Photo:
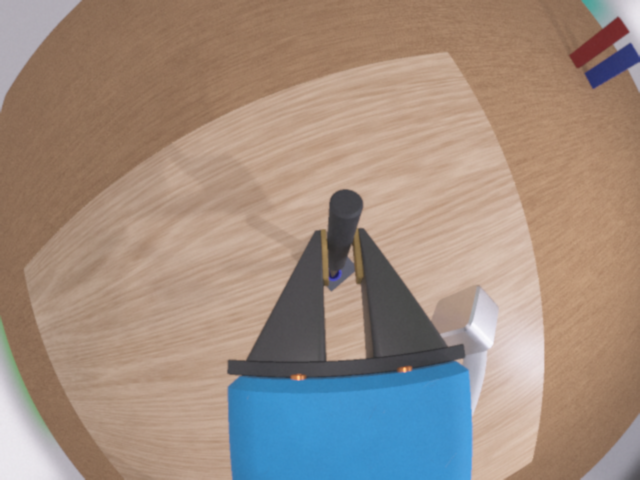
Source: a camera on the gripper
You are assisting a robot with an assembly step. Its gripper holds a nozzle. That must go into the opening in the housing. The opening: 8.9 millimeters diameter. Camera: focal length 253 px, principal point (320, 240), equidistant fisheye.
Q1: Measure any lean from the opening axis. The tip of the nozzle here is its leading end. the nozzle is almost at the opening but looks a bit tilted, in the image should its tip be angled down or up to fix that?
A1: its tip should be angled up.
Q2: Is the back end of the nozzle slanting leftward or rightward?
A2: It slants rightward.
